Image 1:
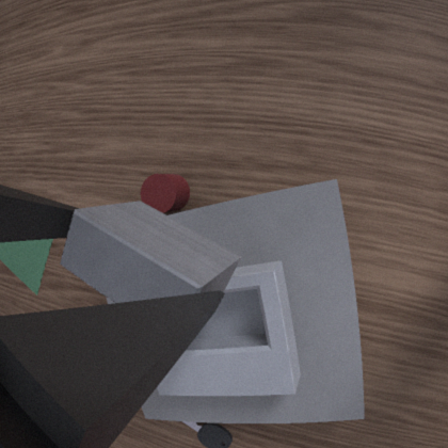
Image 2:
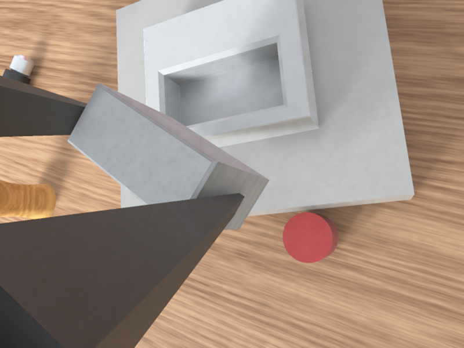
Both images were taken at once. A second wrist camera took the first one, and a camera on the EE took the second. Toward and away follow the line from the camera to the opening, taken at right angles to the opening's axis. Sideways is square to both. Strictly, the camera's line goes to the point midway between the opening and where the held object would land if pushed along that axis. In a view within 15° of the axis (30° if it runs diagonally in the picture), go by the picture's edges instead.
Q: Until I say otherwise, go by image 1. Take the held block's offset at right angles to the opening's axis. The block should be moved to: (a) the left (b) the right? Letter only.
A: b
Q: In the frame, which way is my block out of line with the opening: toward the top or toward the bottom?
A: top
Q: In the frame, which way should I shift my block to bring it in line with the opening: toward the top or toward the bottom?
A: bottom
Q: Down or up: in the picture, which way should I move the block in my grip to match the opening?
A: down
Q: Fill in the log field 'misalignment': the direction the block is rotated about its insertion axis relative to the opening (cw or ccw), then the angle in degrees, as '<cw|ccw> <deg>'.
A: cw 39
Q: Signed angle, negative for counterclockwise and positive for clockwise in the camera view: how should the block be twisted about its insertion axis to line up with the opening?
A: -39°
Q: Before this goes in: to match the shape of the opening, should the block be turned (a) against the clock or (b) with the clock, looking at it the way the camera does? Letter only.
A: a
